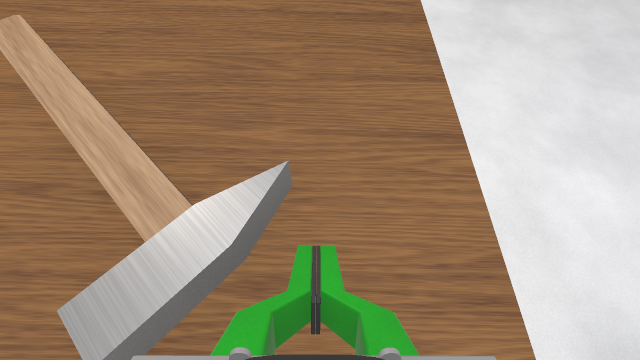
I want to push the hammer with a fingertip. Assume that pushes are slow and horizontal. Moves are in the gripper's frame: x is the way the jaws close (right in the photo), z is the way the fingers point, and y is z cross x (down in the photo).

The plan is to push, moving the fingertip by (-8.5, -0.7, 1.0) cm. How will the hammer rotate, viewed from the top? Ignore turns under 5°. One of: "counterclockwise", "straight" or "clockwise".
straight

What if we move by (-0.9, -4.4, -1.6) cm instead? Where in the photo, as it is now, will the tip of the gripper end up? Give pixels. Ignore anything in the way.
(289, 187)

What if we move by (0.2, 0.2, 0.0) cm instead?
(320, 264)
